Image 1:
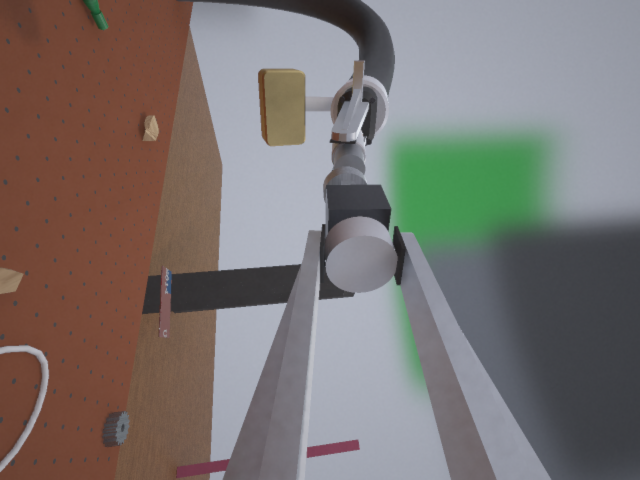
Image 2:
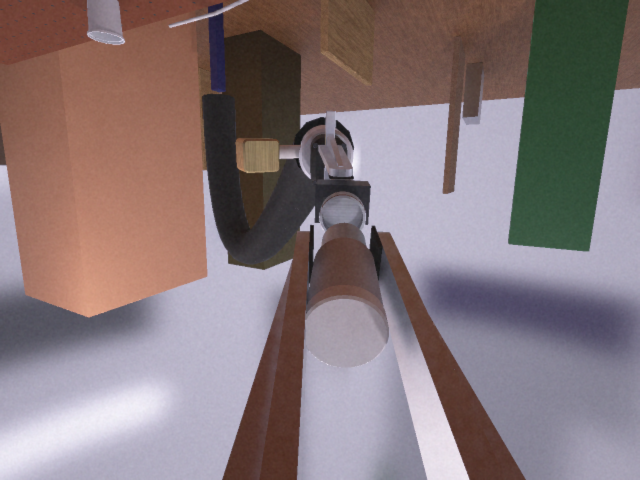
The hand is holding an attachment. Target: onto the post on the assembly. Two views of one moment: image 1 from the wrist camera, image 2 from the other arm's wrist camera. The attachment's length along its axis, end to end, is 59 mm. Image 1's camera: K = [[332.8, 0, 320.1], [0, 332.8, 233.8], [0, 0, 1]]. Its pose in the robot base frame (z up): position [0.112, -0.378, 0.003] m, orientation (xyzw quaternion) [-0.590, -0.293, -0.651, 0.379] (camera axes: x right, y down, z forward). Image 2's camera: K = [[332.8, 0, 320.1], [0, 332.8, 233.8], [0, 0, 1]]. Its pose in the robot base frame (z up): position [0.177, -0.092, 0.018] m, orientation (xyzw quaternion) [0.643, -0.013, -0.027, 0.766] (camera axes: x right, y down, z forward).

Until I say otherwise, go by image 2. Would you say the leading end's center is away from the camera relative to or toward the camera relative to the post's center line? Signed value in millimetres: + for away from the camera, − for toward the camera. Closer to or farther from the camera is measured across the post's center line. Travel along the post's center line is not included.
-2.7
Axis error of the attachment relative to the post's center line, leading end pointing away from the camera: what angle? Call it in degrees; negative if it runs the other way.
-5
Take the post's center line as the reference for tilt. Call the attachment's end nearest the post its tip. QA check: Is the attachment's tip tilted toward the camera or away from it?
The tip is tilted 5° toward the camera.
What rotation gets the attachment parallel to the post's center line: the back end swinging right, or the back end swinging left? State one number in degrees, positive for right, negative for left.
0
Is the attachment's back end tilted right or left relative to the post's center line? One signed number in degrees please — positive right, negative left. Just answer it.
0
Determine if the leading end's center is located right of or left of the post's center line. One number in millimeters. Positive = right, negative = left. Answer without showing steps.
-0.3
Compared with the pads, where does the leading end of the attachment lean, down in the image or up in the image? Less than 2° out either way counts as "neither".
Up
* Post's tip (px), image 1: x=349, y=169
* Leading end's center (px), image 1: x=344, y=187
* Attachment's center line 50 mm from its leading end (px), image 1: x=358, y=249
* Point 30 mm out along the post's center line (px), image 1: x=351, y=195
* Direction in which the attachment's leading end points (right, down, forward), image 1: [-0.03, -0.54, 0.84]
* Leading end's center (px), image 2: x=342, y=217
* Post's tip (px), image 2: x=343, y=243
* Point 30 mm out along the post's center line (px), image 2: x=343, y=218
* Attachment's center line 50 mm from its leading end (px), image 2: x=341, y=197
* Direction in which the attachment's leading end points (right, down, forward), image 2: [-0.06, 0.29, -0.96]
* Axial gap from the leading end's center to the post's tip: 22.5 mm
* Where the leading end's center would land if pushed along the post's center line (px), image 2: x=342, y=236
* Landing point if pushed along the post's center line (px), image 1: x=344, y=168
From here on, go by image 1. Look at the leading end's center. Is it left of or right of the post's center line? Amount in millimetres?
Left, 2.7 mm
